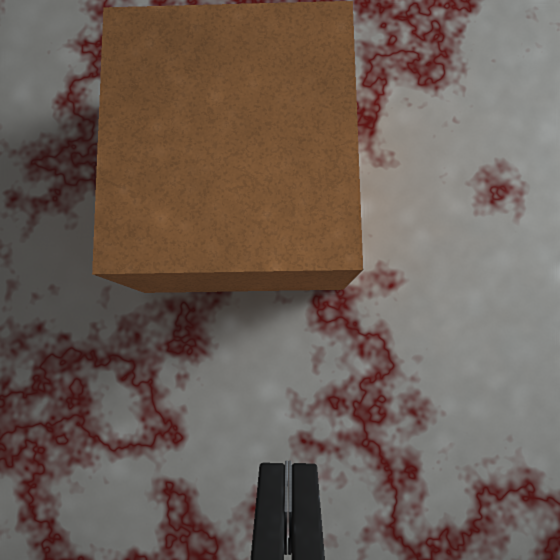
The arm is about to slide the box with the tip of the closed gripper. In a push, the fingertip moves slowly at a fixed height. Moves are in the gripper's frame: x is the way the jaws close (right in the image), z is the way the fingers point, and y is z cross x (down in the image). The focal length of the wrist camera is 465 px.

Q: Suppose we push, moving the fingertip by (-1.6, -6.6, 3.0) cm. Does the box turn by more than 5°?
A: No.

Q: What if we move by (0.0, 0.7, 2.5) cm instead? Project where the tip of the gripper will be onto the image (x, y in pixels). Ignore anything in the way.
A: (288, 443)

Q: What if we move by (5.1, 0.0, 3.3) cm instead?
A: (444, 411)

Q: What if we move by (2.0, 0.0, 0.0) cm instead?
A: (367, 481)

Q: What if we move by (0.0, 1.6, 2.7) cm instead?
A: (288, 462)
